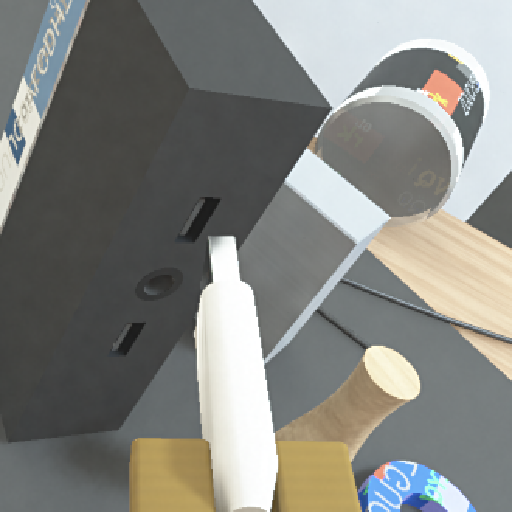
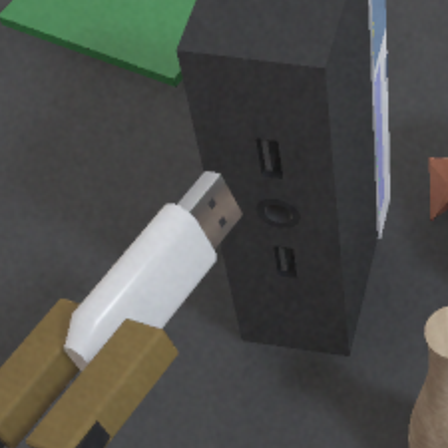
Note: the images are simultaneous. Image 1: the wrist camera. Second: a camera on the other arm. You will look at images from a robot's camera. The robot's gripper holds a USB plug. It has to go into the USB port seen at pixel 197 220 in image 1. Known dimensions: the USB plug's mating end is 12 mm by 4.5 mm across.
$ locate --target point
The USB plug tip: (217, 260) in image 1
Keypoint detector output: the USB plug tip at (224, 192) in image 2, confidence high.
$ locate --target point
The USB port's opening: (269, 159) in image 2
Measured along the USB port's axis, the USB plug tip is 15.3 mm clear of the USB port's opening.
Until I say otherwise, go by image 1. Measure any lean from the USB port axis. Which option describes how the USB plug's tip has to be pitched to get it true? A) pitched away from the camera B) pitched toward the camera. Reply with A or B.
B
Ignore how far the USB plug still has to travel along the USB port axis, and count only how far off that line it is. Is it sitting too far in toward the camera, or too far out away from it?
Too far in toward the camera
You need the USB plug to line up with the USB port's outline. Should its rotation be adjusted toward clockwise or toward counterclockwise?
It should be adjusted toward clockwise.
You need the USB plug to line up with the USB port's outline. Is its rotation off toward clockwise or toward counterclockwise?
It's off toward counterclockwise.
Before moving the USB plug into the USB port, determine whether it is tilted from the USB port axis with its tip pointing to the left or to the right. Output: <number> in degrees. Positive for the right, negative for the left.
15
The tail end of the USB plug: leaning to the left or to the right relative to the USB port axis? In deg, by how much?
Left, 15°
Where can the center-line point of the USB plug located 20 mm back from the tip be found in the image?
(227, 352)
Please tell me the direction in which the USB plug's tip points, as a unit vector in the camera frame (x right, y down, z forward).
[-0.02, -0.70, 0.71]
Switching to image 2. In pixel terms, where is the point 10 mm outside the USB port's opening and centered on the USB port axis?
(258, 193)
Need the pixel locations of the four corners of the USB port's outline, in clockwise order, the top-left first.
(255, 138), (278, 141), (283, 179), (261, 176)
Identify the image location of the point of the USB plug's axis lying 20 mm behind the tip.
(169, 259)
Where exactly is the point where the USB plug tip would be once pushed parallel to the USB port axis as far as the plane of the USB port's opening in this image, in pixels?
(242, 138)
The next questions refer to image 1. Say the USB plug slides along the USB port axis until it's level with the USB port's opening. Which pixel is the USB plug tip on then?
(185, 198)
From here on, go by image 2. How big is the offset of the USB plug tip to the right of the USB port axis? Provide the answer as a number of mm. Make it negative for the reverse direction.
-6.9
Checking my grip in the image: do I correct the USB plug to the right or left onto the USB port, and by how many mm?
Right, 6.9 mm
